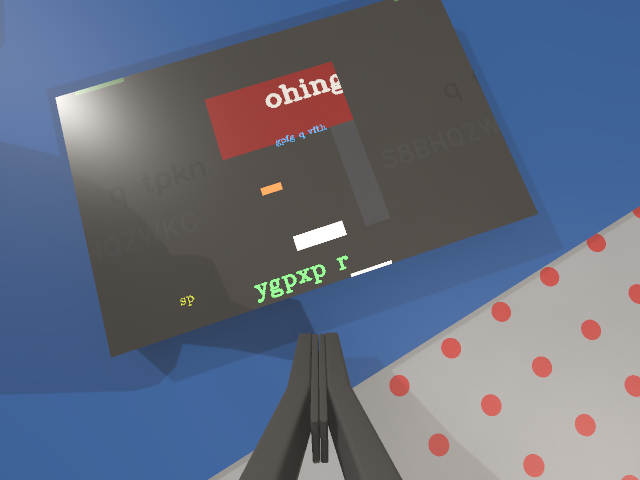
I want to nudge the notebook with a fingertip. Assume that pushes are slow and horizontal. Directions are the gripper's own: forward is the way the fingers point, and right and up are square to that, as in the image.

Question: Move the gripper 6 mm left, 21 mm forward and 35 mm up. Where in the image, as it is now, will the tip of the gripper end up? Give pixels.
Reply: [298, 230]

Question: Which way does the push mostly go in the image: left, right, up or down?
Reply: up

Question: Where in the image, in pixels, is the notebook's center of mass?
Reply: [290, 161]

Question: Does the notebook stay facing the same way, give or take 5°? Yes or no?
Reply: Yes
